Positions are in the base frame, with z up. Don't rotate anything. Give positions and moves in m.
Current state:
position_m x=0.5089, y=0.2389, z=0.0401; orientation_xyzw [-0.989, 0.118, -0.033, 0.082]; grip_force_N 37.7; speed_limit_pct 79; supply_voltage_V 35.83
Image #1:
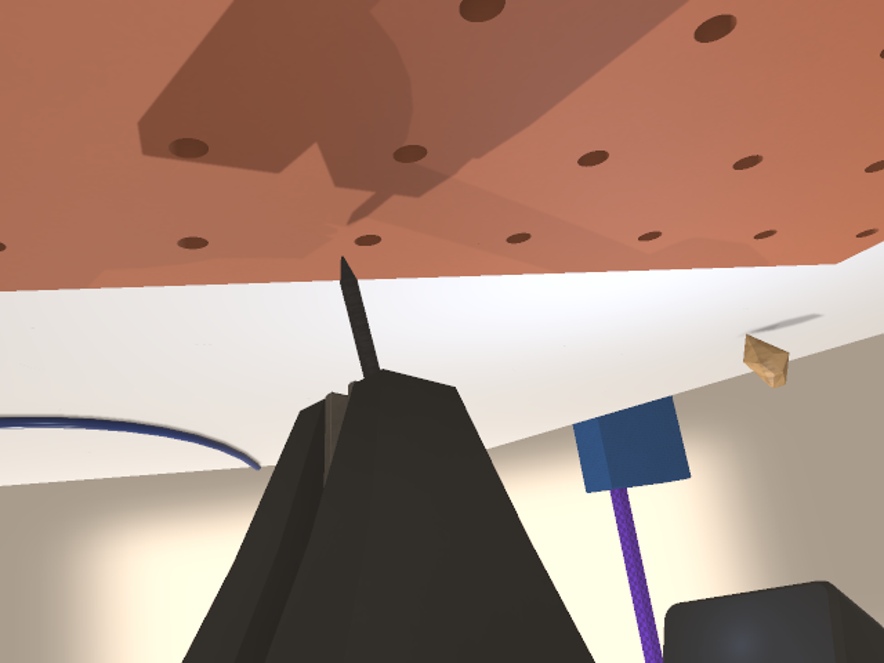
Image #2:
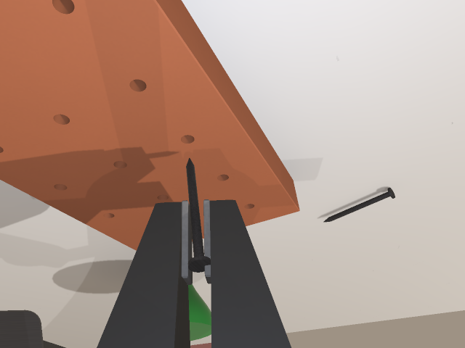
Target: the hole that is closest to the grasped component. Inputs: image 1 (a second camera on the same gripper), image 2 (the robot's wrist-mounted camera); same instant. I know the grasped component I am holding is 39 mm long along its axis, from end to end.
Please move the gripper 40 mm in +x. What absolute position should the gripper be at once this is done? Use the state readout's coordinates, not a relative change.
x=0.5489, y=0.2389, z=0.0401
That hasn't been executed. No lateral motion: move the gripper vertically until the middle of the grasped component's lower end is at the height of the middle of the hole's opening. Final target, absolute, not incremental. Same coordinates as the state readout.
x=0.5089, y=0.2389, z=0.0366
